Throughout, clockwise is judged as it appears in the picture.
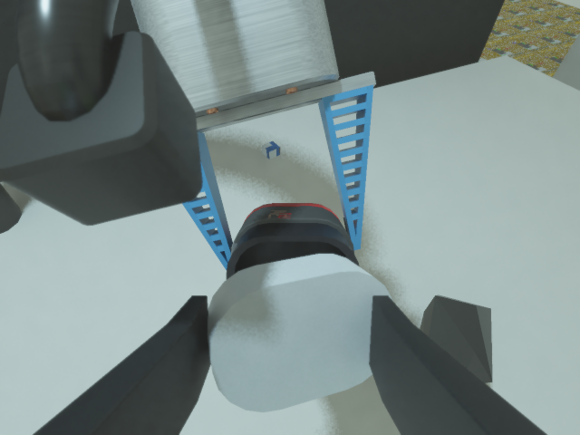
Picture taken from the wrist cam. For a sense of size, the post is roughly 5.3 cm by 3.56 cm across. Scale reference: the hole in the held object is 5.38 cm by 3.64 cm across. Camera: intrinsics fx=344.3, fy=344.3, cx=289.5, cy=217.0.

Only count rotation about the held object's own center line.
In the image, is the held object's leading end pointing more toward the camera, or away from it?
away

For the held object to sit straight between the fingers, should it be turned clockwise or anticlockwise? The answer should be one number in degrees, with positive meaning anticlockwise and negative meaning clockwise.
-5
